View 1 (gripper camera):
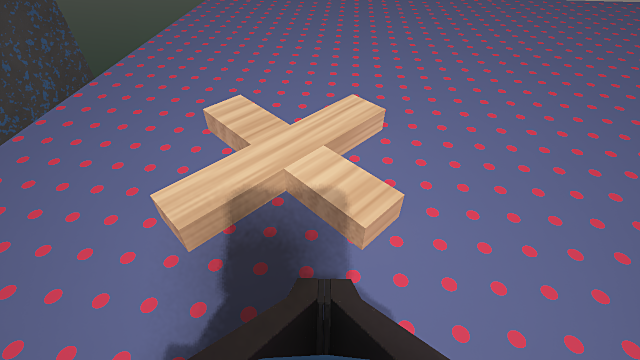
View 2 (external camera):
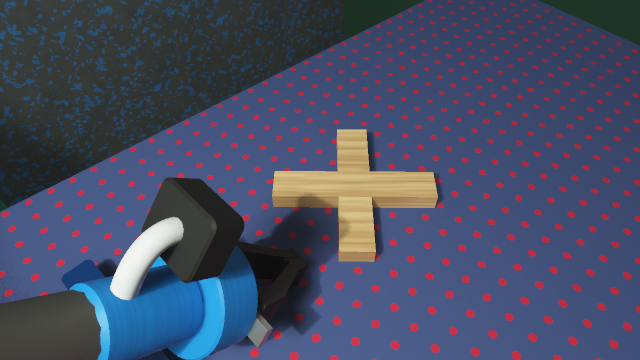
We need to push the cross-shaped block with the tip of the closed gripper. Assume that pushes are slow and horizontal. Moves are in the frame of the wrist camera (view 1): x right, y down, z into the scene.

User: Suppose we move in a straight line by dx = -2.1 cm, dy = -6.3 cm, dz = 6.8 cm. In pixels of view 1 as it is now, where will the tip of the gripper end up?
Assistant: (287, 155)

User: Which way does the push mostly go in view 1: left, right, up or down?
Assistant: up

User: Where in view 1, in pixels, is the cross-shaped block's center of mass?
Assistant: (288, 156)

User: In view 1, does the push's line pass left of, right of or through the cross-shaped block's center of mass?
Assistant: Through it

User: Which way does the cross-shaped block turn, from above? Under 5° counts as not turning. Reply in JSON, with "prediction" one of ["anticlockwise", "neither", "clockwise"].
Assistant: {"prediction": "neither"}

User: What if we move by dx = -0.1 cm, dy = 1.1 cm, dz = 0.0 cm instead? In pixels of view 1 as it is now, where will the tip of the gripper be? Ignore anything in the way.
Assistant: (322, 337)

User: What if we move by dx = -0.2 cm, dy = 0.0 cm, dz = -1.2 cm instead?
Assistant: (318, 322)

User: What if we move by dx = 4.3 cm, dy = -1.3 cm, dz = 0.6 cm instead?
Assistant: (433, 269)
